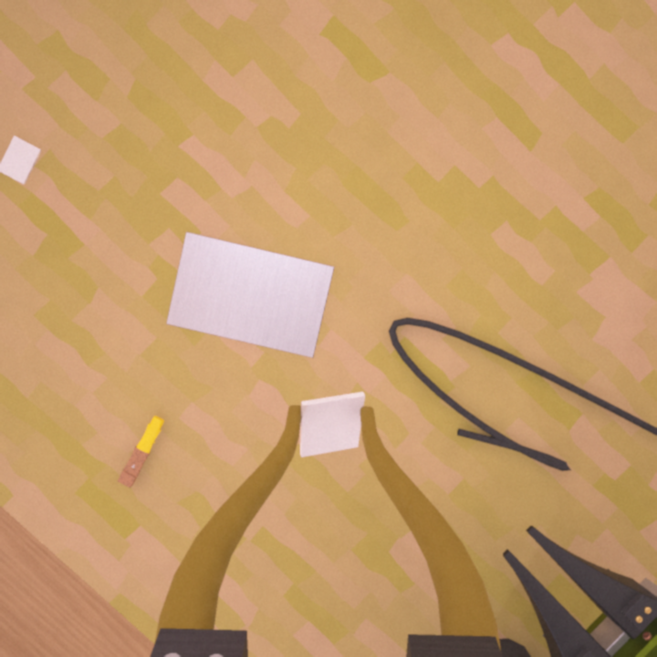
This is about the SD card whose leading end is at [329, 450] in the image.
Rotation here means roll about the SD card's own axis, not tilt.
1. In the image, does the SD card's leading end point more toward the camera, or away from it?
away
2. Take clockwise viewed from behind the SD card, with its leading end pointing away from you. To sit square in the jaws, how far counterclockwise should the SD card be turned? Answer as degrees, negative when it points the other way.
-15
